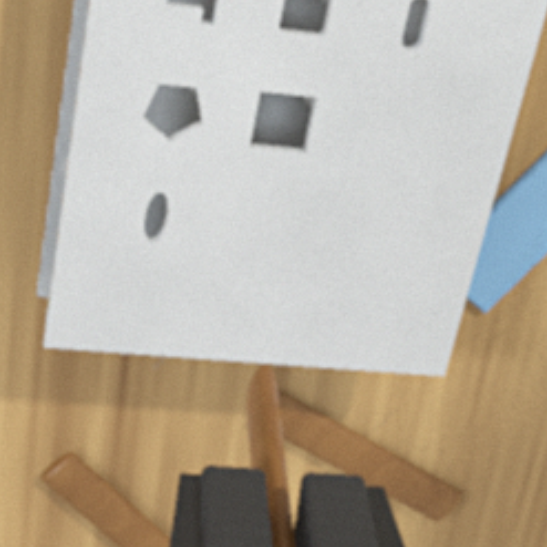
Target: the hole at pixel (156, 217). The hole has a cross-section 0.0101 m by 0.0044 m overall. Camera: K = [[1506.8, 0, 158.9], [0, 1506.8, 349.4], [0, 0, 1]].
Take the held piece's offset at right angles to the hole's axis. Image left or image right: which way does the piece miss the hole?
Image right
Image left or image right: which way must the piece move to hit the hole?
Image left
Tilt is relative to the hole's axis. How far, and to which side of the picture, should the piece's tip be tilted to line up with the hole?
7° to the left
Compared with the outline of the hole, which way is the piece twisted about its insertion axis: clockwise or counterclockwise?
It's twisted counterclockwise.
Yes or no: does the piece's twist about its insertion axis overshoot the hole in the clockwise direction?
No
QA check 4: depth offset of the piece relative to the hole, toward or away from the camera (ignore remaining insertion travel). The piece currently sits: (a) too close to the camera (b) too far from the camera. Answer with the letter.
a
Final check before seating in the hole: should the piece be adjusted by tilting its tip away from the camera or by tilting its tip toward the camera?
It should be adjusted by tilting its tip 4° toward the camera.
